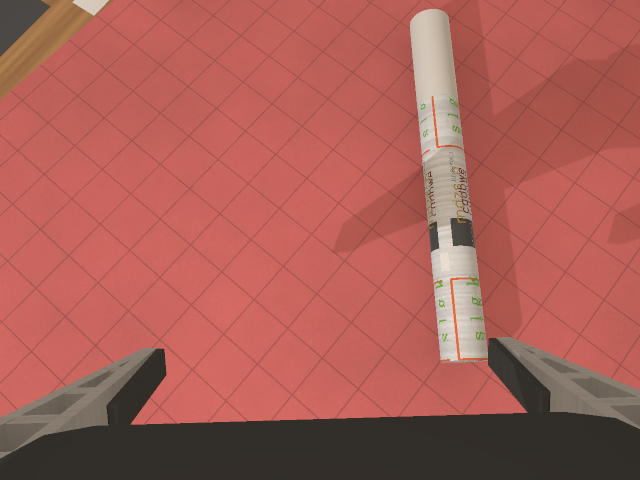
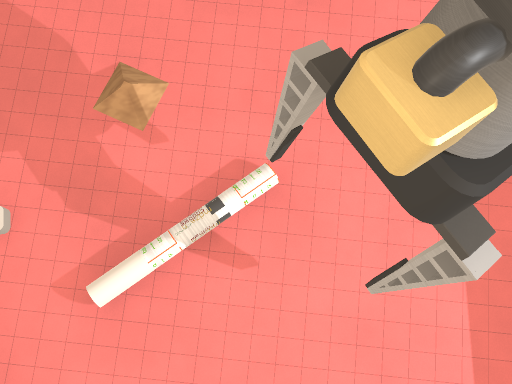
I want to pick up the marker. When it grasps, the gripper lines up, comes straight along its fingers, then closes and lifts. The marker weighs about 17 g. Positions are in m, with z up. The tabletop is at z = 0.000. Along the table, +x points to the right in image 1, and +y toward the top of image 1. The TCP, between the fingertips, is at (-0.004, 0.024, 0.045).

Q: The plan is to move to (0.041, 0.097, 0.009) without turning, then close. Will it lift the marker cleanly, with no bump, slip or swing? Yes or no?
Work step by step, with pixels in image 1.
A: Open fingertips: (328, 171) and (560, 163)
Their height above the table: 0.009 m
Way in: clear.
The fingers overlap it by 0.009 m from their tips.
Width at the pads: 0.015 m
Once gripped, the pads press on it about 5° from head-on.
Weight: about 17 g
Center of mass: (444, 173)
The pads can hold that.
Answer: Yes
